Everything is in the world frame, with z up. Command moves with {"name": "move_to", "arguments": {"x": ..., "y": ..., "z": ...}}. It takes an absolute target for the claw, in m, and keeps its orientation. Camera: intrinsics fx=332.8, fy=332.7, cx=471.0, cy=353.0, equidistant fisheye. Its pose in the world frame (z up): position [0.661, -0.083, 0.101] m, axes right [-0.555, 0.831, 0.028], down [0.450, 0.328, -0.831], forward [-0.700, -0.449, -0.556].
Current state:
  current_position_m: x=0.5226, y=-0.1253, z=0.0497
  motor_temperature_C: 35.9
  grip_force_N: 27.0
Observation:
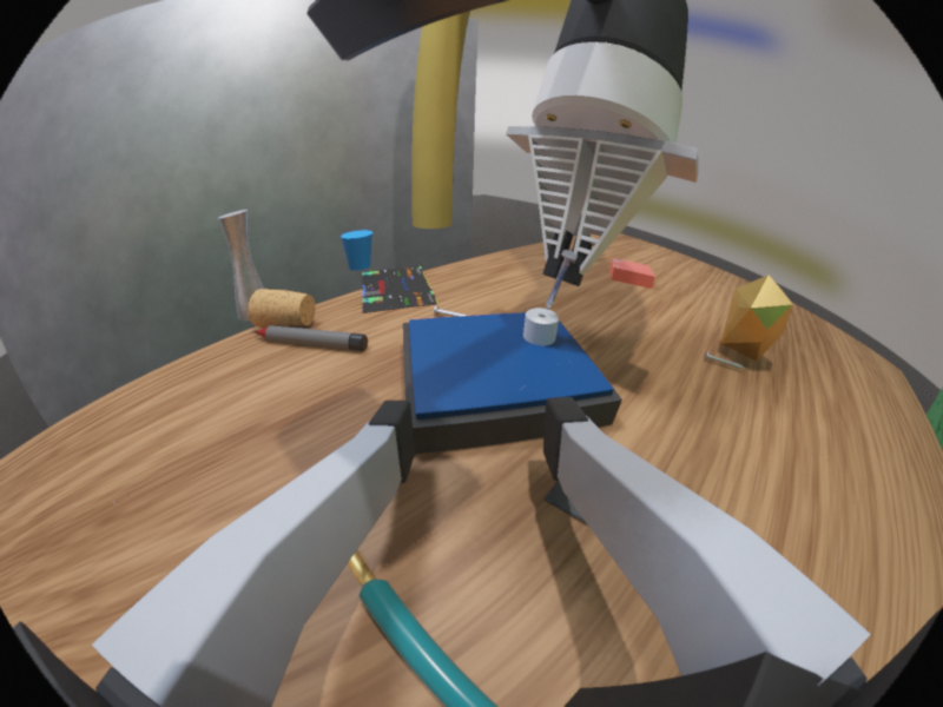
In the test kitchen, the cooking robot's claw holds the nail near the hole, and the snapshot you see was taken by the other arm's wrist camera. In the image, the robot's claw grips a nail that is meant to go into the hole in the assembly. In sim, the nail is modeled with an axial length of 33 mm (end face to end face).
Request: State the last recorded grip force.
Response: 27.0 N
